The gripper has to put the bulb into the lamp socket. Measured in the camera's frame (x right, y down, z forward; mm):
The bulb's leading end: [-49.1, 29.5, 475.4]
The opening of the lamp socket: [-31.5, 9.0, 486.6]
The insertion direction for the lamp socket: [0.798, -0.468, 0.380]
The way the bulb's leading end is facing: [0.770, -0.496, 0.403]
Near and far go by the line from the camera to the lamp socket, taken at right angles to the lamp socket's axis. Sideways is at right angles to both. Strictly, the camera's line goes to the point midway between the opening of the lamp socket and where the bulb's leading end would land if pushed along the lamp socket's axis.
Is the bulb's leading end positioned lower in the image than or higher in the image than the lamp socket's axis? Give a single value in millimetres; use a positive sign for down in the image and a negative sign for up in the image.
8.8
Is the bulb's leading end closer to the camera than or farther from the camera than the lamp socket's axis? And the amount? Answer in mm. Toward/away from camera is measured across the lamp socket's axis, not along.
0.8 mm closer
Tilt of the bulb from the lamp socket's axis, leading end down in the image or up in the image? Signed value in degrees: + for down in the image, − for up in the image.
-2
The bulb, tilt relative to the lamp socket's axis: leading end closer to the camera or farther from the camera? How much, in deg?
1 degree farther
